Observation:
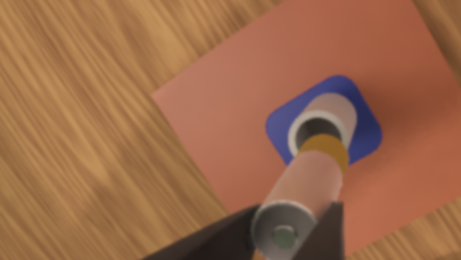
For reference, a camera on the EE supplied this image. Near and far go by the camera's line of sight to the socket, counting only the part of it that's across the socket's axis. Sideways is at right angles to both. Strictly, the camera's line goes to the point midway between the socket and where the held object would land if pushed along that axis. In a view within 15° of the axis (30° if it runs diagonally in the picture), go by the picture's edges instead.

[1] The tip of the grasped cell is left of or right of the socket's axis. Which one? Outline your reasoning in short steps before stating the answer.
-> Leading end at (324, 158), socket at (318, 140)
Gap along the axis ≈ 19.5 mm
Pushed straight in, it lands at (330, 144)
Its miss has a component of 12.7 px right
Scale that way ≈ 2.5 px/mm
Offset = 12.7 / 2.5 = 5.1 mm
=> Right
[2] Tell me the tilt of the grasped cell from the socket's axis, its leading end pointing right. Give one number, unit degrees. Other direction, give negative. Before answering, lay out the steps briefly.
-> Leading end at (324, 158)
50 mm back along its center line: (297, 212)
If it were straight, that would be at (300, 211)
The difference has a component of 2.6 px left
At about 3.66 px/mm, that's 2.6 / 3.66 = 0.7 mm
Its tail end leans asin(0.7 / 50) = 1° that way, so its leading end points right
=> +1
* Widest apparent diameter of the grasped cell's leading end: 50 px
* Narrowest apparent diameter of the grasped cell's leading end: 47 px
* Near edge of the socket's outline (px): (328, 119)
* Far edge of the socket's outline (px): (308, 160)
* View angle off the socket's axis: 17°
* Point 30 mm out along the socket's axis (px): (305, 163)
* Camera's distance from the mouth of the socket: 20.7 cm
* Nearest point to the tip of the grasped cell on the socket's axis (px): (310, 154)
